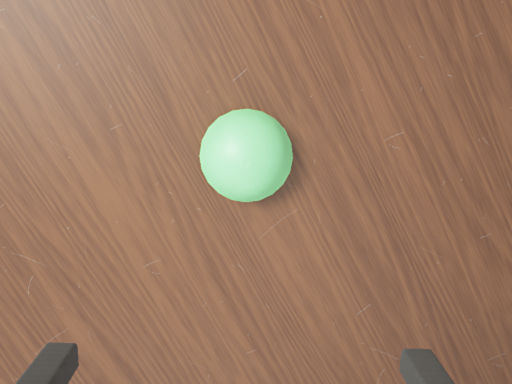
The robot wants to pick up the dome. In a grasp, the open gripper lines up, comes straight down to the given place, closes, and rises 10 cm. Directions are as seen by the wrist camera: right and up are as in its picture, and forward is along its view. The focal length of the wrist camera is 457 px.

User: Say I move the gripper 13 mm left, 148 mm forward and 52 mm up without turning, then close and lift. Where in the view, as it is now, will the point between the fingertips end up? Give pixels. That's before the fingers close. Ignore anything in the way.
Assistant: (226, 174)

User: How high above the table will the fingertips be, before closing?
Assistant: 17 mm

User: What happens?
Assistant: It slips out of the fingers as they lift.

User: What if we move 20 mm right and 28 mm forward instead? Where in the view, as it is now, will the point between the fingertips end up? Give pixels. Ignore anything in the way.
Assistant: (305, 324)

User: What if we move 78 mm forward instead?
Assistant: (246, 290)

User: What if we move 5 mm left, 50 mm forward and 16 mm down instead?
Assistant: (232, 352)

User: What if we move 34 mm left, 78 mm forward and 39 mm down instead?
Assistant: (166, 383)

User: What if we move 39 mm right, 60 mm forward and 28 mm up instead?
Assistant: (347, 229)

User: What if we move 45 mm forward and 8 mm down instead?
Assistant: (244, 334)

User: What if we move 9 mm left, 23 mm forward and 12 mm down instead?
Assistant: (212, 369)
